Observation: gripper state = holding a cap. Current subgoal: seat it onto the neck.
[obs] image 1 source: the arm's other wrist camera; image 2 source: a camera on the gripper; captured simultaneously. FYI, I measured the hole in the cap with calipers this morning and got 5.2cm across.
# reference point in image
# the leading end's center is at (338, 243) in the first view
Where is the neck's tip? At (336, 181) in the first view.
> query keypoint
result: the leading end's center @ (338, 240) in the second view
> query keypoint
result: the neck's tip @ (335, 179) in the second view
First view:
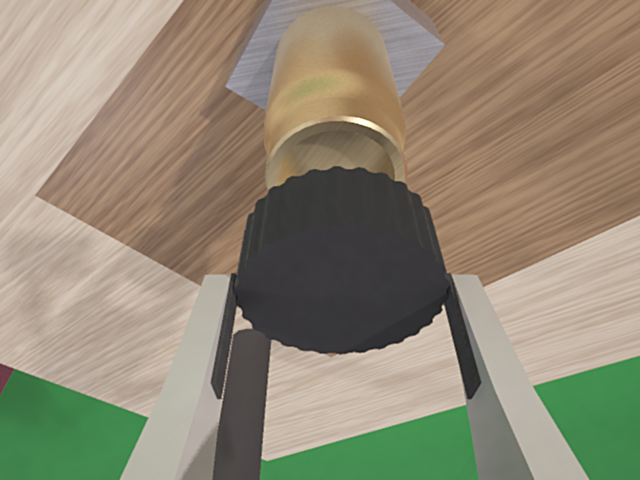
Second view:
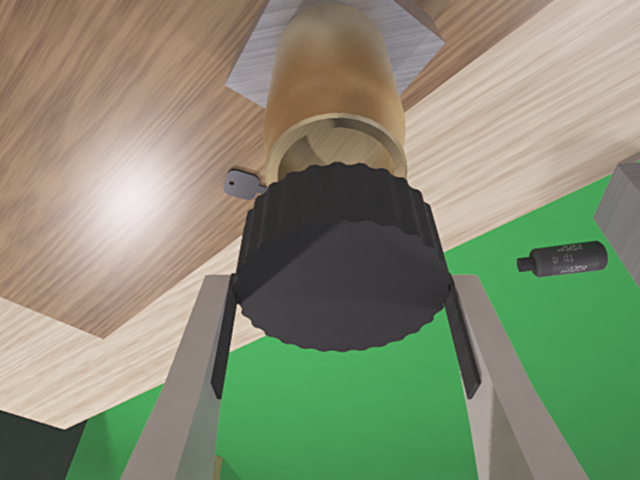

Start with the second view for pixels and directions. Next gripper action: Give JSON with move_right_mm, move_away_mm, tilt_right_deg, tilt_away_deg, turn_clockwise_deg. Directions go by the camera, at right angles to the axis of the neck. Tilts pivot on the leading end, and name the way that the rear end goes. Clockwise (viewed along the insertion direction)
{"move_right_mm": -0.1, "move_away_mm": 0.2, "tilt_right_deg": 0, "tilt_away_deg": 0, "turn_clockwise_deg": 0}
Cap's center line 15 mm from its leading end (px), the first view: (340, 281)
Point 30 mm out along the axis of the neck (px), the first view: (338, 242)
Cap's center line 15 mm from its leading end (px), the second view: (340, 278)
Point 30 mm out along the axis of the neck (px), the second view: (338, 240)
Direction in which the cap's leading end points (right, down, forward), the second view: [0.00, -0.72, 0.70]
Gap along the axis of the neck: 30 mm
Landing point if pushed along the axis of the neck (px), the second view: (336, 179)
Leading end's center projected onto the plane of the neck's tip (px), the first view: (336, 182)
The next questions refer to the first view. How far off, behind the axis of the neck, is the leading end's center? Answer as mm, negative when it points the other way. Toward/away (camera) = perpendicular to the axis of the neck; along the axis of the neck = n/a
0
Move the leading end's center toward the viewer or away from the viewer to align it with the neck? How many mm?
0 mm
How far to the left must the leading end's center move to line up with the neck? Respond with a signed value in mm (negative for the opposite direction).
0
